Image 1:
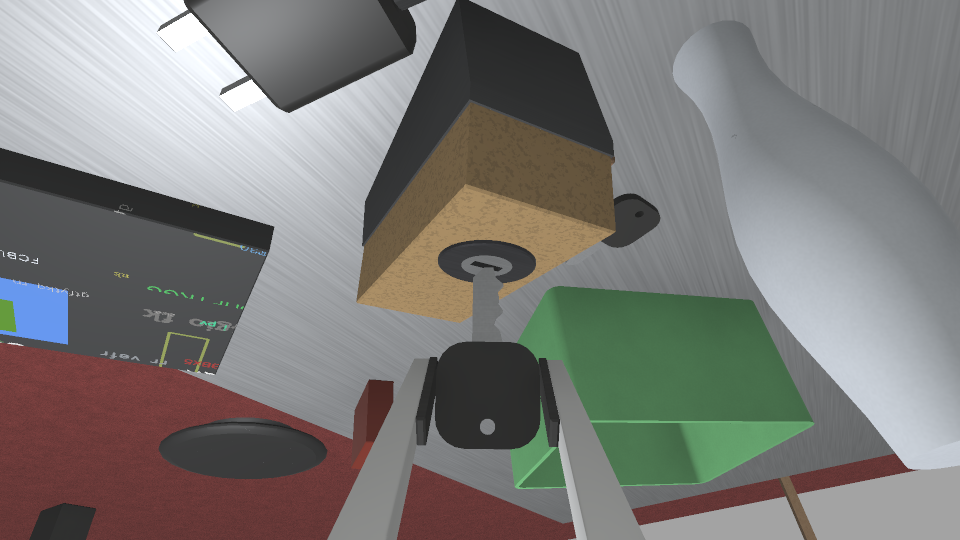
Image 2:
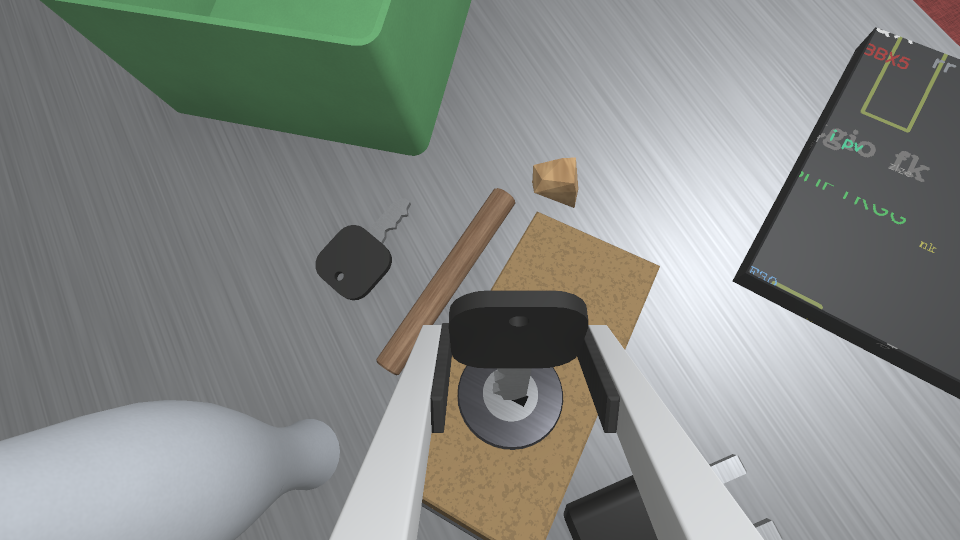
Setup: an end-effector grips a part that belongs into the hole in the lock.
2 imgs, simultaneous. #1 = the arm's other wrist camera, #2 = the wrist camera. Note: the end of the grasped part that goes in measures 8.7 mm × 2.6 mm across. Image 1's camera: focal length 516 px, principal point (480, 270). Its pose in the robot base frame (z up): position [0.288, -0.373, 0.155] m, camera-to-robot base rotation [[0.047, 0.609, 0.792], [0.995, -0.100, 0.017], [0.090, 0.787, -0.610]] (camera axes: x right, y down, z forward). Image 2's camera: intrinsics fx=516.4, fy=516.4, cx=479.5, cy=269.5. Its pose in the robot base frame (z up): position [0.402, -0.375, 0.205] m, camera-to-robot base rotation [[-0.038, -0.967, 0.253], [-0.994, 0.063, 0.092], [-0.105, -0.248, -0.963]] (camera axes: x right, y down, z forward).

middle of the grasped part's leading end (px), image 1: (488, 268)
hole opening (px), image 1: (486, 266)
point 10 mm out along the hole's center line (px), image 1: (485, 299)
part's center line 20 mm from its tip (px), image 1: (488, 338)
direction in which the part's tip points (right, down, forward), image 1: [0.01, -0.95, 0.30]
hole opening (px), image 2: (510, 393)
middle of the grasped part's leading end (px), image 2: (508, 395)
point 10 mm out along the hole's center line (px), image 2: (513, 382)
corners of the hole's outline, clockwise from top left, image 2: (497, 380), (528, 396), (523, 407), (492, 390)
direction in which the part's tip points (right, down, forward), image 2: [0.00, 0.57, 0.82]
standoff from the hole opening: 1 mm
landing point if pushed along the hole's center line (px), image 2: (508, 396)
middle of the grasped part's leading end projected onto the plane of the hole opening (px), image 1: (488, 265)
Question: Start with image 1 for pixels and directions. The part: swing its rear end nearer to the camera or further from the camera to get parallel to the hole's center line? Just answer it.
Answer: nearer
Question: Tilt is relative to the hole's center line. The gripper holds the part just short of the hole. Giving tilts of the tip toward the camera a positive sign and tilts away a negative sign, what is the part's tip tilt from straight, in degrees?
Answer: +5.9°
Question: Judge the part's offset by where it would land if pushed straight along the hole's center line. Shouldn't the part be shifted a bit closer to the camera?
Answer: No
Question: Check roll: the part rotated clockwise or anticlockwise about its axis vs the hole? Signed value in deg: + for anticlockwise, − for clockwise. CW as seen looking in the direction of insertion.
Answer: 28.1
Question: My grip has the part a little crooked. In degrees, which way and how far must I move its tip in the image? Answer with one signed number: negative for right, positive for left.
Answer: -1.7°
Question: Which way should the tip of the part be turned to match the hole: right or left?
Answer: Right
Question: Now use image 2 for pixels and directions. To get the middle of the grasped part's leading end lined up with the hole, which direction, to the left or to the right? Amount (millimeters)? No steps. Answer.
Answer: 0 mm
